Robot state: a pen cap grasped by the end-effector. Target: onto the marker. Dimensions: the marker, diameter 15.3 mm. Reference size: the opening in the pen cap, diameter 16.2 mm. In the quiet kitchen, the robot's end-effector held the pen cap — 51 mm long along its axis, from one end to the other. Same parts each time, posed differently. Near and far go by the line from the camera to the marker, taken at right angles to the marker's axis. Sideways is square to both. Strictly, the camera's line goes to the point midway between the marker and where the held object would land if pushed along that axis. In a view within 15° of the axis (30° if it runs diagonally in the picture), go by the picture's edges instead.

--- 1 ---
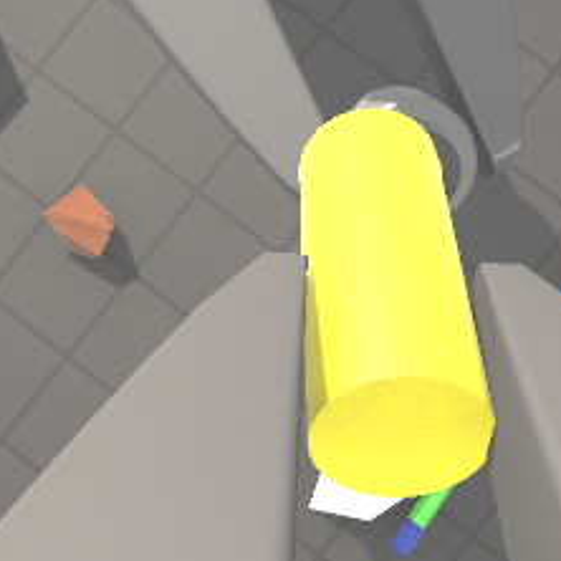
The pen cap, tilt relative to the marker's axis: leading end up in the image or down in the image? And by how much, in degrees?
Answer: 25 degrees up
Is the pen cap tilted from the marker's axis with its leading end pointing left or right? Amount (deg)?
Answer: 2 degrees left
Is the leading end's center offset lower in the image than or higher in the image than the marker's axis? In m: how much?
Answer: 0.0030 m higher
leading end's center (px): x=367, y=168
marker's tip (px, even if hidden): x=422, y=178
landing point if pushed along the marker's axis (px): x=364, y=158
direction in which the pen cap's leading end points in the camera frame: [0.02, -0.69, 0.72]

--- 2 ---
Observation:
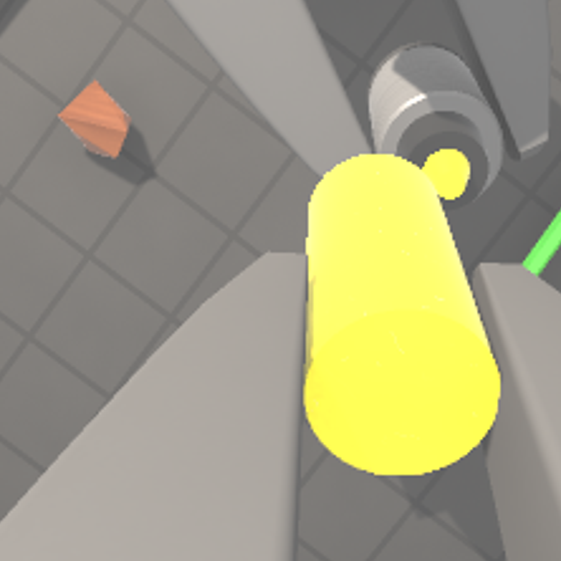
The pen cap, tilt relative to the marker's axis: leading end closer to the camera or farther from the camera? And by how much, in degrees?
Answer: 1 degree farther
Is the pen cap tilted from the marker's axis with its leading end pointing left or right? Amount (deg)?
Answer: 1 degree left
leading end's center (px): x=373, y=217
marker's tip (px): x=450, y=185
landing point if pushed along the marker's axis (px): x=370, y=188
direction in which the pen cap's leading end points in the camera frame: [0.06, -0.47, 0.88]

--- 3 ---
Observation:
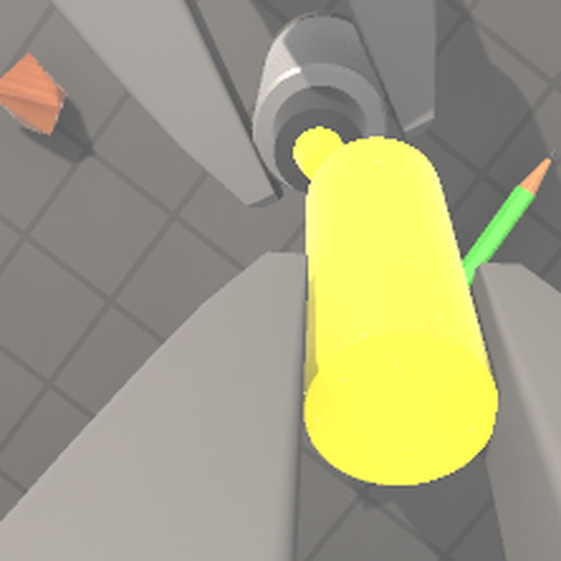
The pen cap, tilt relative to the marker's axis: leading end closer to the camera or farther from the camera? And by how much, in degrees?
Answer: 2 degrees closer
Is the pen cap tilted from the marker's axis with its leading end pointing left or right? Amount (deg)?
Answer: 1 degree left
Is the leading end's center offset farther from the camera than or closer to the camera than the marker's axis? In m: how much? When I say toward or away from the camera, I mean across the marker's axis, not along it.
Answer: 0.0055 m farther
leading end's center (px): x=373, y=200
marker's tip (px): x=318, y=166
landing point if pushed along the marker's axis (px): x=373, y=199
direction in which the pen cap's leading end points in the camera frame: [0.05, -0.55, 0.84]

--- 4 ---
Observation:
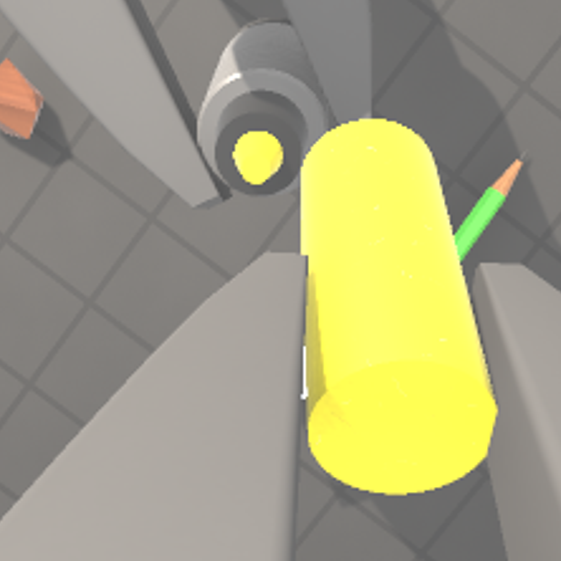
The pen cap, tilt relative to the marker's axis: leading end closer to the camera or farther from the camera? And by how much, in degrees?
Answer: 9 degrees closer
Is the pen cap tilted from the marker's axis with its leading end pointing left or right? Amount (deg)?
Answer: 3 degrees left
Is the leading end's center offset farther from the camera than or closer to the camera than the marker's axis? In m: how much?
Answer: 0.0006 m closer
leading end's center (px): x=367, y=180
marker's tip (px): x=255, y=169
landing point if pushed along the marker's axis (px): x=366, y=169
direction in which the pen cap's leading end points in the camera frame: [0.02, -0.64, 0.77]

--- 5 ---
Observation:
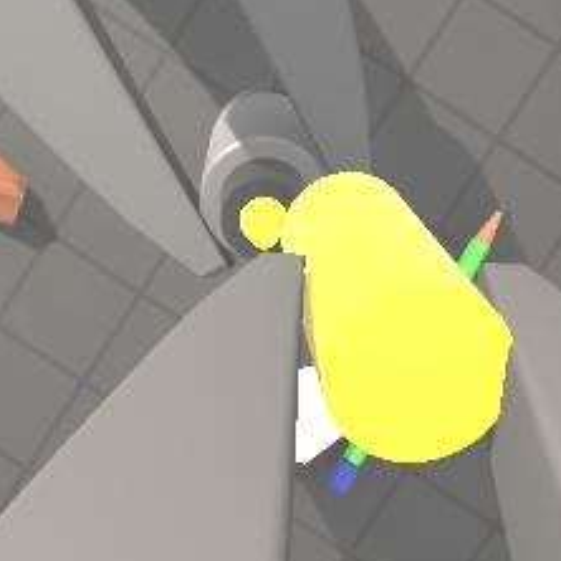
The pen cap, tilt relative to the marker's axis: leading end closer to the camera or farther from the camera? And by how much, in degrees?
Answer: 4 degrees farther
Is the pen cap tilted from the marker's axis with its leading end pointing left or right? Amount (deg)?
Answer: 4 degrees left
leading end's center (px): x=346, y=236
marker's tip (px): x=264, y=234
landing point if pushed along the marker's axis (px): x=346, y=234
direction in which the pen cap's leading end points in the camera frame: [-0.05, -0.37, 0.93]

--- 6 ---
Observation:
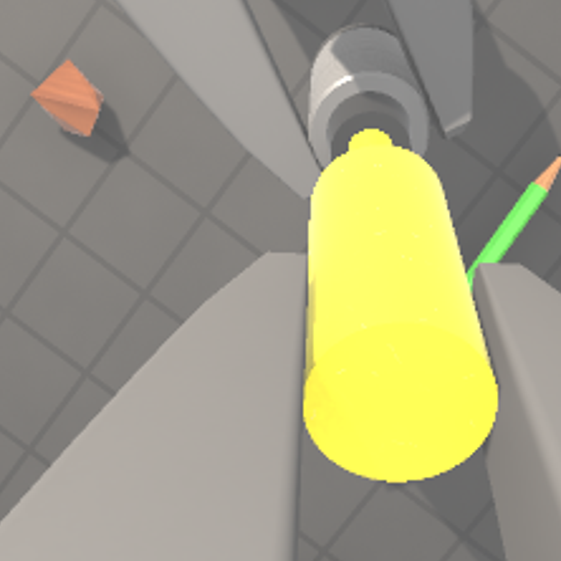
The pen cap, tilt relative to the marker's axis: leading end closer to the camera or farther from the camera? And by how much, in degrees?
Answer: 0 degrees
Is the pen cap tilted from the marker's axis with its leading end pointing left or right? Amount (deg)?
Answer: 0 degrees
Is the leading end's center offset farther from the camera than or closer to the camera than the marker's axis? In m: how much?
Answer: 0.0000 m
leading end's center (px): x=377, y=208
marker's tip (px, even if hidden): x=372, y=163
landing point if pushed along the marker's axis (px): x=372, y=163
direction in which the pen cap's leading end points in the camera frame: [0.07, -0.51, 0.86]

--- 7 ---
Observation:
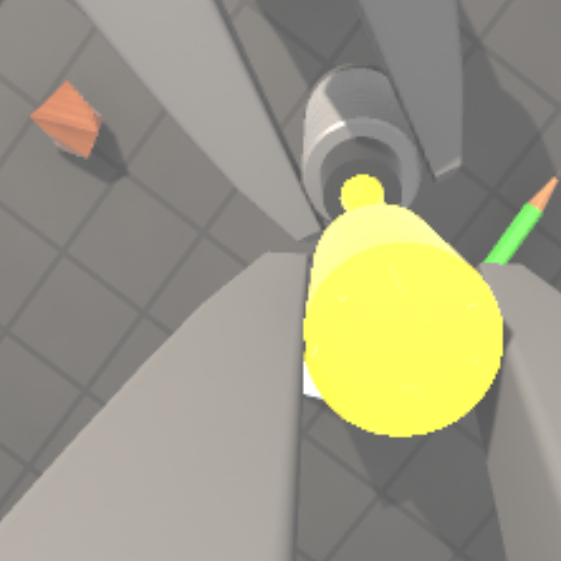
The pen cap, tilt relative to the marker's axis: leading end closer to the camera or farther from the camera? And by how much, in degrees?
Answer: 19 degrees farther
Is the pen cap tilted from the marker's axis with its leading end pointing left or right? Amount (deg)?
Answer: 2 degrees left
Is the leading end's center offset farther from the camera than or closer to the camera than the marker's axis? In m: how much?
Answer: 0.0016 m farther
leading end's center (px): x=377, y=268
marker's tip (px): x=363, y=210
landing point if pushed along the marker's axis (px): x=372, y=217
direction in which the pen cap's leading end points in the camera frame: [0.08, -0.21, 0.97]

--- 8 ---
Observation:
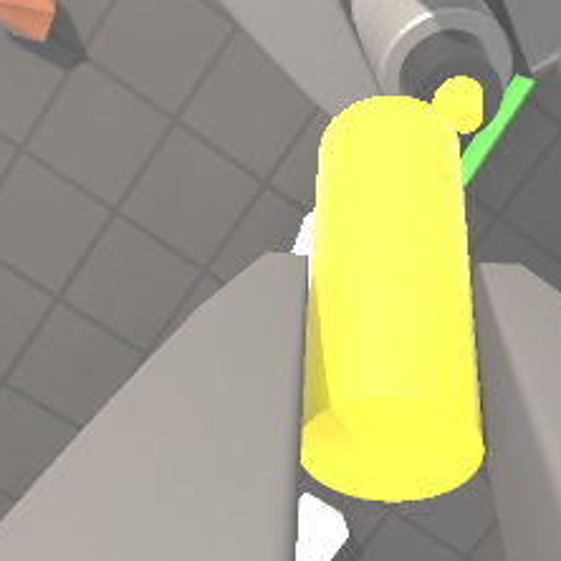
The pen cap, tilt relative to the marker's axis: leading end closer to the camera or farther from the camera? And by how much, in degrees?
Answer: 5 degrees closer
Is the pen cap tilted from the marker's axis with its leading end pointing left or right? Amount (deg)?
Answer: 12 degrees right
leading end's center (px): x=388, y=153
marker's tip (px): x=467, y=118
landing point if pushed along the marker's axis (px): x=380, y=126
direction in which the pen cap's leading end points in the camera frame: [0.09, -0.75, 0.65]
